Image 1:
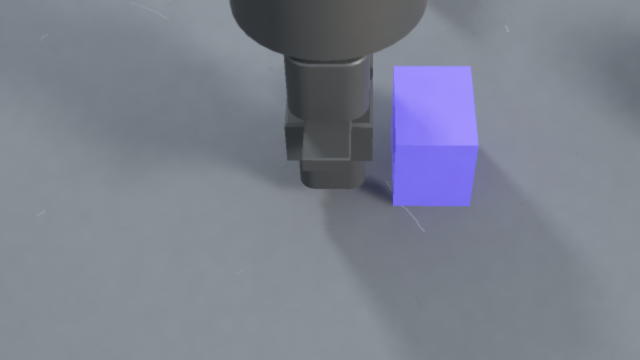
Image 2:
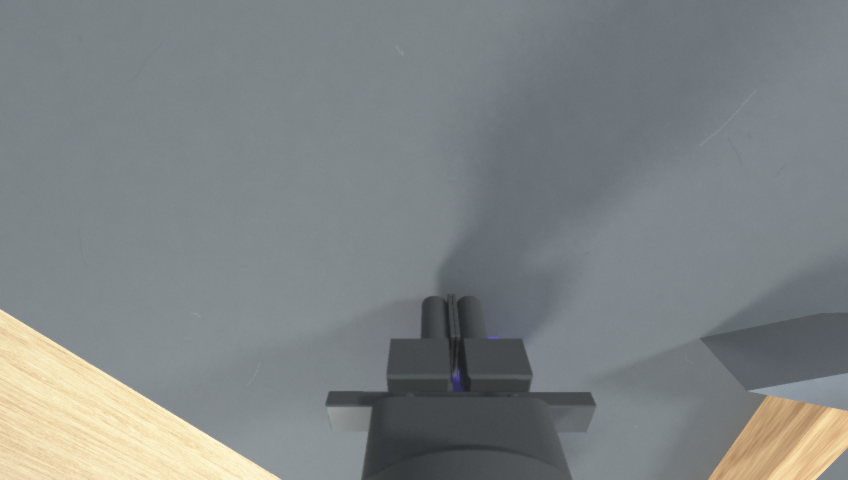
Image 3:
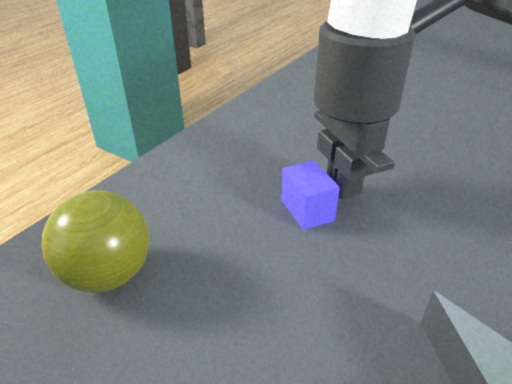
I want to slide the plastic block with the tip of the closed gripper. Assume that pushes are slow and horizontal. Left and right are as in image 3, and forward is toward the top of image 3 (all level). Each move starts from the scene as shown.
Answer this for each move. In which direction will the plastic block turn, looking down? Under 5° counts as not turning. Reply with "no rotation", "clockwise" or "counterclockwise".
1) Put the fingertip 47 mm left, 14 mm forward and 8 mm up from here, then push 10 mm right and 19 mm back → no rotation
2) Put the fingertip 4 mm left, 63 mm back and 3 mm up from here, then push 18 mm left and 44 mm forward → counterclockwise
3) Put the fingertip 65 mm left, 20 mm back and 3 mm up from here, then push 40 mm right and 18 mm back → counterclockwise
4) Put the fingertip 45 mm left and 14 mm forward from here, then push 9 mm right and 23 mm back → no rotation
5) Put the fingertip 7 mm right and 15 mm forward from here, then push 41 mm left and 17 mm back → counterclockwise
